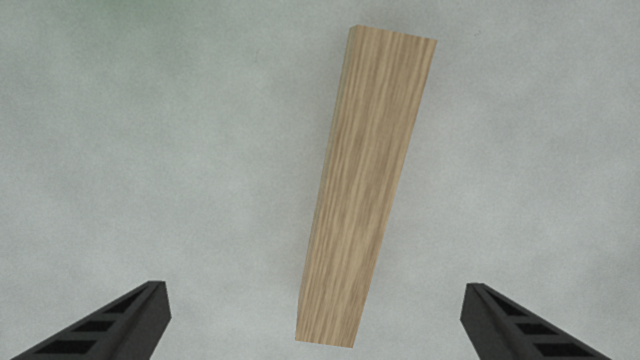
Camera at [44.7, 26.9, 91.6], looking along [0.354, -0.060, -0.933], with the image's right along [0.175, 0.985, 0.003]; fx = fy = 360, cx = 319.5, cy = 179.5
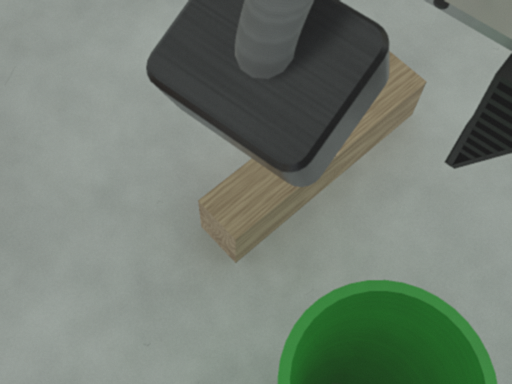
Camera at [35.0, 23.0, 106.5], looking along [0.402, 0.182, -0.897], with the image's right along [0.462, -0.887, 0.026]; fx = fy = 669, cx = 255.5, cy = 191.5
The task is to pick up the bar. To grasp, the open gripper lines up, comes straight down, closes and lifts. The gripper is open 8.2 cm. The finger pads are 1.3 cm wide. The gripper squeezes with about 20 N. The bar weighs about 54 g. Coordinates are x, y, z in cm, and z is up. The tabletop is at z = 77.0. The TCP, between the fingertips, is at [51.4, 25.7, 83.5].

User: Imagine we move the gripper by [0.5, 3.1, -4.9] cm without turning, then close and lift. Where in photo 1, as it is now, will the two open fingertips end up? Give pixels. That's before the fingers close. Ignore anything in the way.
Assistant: [292, 217] and [493, 218]

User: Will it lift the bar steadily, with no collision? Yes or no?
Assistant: Yes
